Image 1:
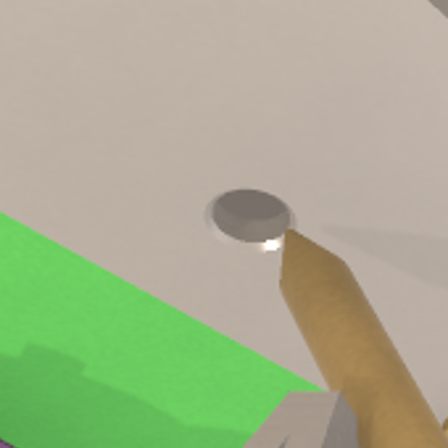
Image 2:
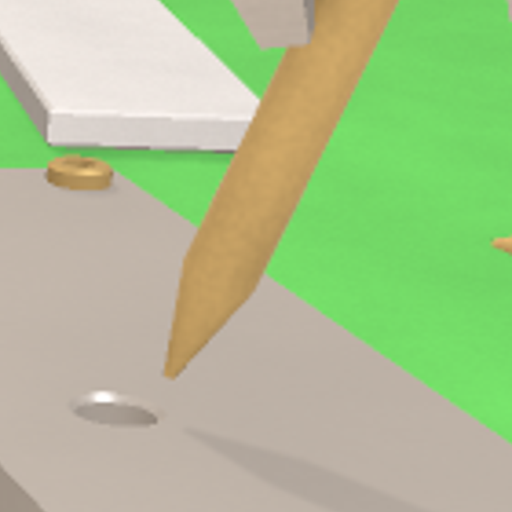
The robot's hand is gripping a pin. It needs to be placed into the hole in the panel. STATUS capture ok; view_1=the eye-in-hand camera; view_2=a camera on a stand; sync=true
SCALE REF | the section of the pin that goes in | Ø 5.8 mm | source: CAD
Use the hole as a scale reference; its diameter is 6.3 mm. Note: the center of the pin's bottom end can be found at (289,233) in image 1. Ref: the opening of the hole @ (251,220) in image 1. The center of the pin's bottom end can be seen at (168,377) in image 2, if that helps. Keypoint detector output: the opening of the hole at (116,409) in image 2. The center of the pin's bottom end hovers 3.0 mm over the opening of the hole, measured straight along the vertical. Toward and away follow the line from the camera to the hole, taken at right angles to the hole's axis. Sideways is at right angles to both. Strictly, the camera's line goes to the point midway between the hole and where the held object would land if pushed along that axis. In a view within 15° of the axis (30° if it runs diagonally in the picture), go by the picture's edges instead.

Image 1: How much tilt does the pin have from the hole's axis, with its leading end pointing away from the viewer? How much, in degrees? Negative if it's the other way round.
16
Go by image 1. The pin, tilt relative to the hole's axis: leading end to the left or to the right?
Left
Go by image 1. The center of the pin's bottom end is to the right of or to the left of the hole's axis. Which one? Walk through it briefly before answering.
Leading end at (289,233), hole at (251,220)
Gap along the axis ≈ 3.0 mm
Pushed straight in, it lands at (290,209)
Its miss has a component of 38.7 px to the right
Scale that way ≈ 12.5 px/mm
Offset = 38.7 / 12.5 = 3.1 mm
Final answer: Right
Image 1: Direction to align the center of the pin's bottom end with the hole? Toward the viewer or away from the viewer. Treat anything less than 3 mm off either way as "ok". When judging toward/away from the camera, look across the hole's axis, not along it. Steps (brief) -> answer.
Image 1: leading end at (289,233), hole at (251,220)
Image 2: leading end at (168,377), hole at (116,409)
Let g be the gap along the axis, d the offset away from image 1's camera, and s the offset to the right in image 1
s ≈ 3.1 mm
In image 1 it looks 0.7 mm out along the axis: 0.68 g + 0.73 d - 0.01 s = 0.7
In image 2 it looks 2.9 mm out along the axis: 0.95 g - 0.29 d - 0.15 s = 2.9
Solving: g = 3.0 mm, d = -1.8 mm
Final answer: ok
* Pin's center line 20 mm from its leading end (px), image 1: (355,355)
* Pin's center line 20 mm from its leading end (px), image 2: (286,138)
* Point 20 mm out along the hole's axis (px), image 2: (142,155)
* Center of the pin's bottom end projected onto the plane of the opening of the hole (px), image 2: (164,414)
